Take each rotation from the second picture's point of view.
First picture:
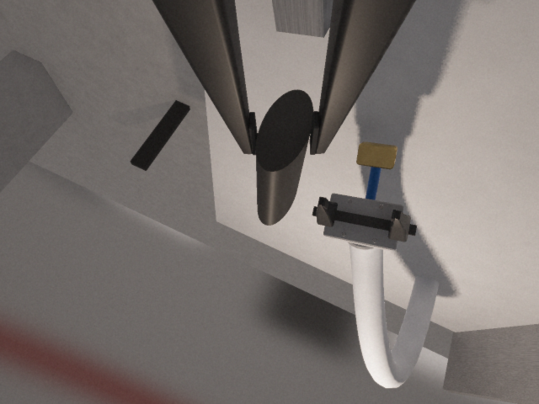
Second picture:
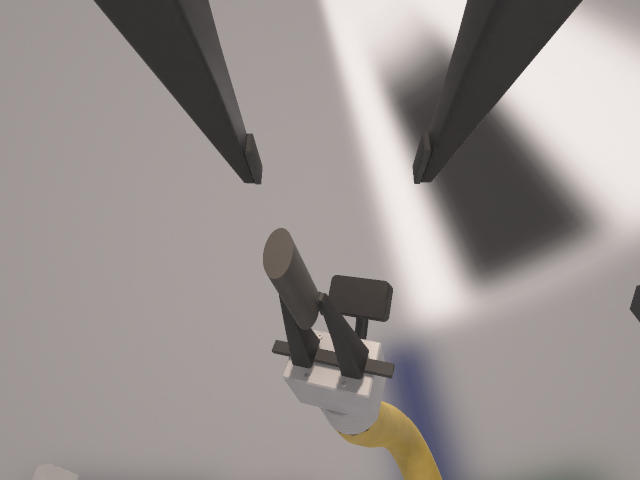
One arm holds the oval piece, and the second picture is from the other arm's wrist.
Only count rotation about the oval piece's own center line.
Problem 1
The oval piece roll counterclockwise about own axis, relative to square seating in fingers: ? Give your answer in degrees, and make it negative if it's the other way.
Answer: +19
